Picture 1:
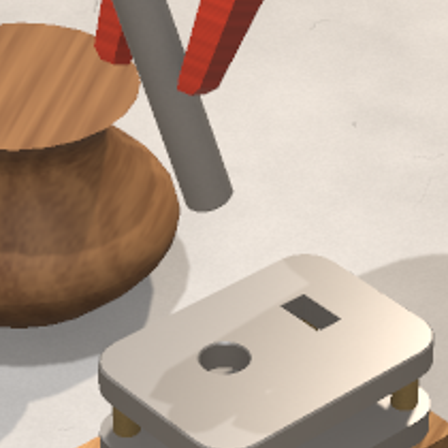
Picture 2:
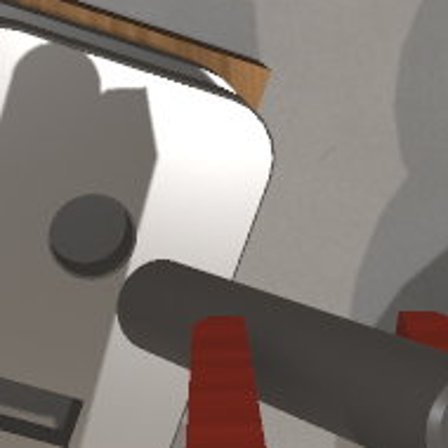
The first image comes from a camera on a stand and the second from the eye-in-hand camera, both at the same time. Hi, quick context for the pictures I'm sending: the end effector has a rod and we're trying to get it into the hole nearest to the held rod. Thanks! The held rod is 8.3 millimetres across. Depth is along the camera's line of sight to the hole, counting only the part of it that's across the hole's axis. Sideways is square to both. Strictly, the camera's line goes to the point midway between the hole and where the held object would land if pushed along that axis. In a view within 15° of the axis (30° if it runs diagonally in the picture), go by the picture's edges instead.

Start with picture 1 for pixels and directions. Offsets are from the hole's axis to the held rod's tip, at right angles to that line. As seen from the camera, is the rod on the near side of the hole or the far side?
near
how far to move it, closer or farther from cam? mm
farther, 2.3 mm
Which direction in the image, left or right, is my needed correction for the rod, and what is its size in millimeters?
Right, 2.6 mm
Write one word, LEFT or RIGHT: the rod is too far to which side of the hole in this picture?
LEFT
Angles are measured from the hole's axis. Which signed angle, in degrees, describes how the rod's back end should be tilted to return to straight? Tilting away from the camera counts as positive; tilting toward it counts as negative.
-3°
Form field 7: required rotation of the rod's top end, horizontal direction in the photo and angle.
Right, 17°
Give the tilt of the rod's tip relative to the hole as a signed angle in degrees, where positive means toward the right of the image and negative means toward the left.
+17°
